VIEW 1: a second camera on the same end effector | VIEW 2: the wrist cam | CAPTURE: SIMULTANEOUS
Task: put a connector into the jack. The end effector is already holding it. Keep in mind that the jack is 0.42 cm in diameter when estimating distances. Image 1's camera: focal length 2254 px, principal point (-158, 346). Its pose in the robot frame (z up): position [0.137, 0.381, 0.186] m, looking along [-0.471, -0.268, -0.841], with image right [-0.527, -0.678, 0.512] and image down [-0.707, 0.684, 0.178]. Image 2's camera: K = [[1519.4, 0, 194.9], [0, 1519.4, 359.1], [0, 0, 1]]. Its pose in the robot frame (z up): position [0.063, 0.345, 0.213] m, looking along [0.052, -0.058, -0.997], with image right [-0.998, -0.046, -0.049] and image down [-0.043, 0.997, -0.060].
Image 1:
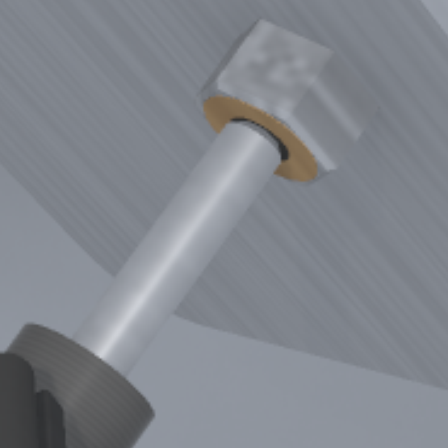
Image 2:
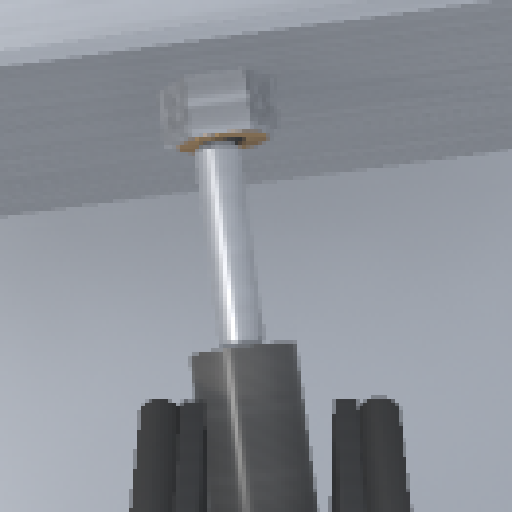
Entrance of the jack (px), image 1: (260, 138)
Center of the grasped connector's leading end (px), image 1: (258, 135)
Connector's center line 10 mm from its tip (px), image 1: (165, 265)
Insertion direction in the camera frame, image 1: [0.58, -0.79, 0.19]
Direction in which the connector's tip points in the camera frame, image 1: [0.59, -0.79, 0.17]
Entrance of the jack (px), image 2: (222, 142)
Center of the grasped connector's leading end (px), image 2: (216, 144)
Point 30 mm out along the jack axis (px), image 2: (265, 484)
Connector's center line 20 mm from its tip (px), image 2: (245, 371)
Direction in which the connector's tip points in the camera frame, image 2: [-0.12, -0.99, 0.04]
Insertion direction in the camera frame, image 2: [-0.12, -0.99, 0.07]
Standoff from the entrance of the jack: 0 mm
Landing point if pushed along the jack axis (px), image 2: (216, 142)
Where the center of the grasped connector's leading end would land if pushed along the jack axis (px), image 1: (260, 133)

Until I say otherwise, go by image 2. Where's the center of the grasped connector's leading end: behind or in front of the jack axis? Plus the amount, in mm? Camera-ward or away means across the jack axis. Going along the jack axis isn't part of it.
0 mm

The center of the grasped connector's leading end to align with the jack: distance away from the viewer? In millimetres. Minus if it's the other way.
0

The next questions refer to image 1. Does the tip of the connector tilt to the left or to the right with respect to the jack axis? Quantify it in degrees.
1 degree right

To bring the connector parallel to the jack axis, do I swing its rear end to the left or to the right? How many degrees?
1 degree right
